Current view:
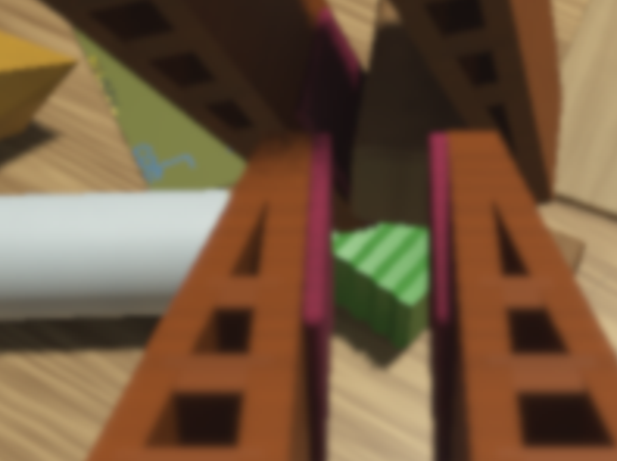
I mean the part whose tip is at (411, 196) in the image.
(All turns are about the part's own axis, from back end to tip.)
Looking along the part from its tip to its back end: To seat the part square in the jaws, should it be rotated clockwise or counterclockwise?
counterclockwise
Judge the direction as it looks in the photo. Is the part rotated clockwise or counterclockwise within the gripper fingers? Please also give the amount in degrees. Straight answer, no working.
26° clockwise
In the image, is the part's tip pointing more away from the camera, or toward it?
toward
